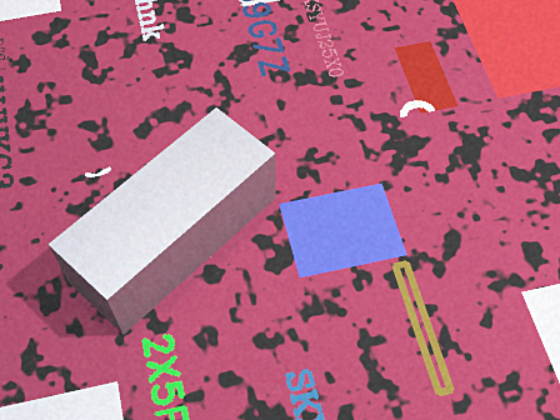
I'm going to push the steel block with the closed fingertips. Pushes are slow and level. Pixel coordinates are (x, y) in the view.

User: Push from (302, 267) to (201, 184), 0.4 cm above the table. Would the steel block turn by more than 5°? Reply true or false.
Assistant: true
